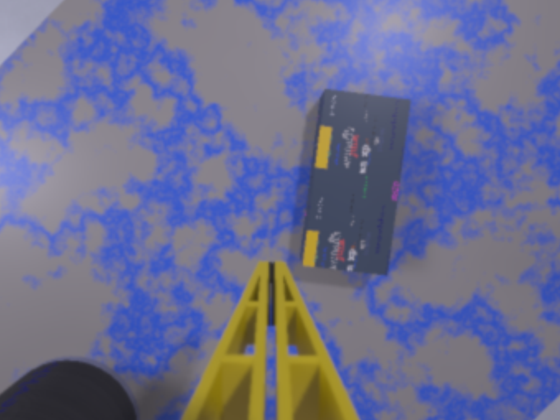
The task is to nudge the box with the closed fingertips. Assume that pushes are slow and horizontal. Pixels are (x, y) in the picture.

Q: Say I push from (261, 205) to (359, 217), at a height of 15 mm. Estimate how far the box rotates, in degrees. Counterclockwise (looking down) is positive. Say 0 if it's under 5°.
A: 31
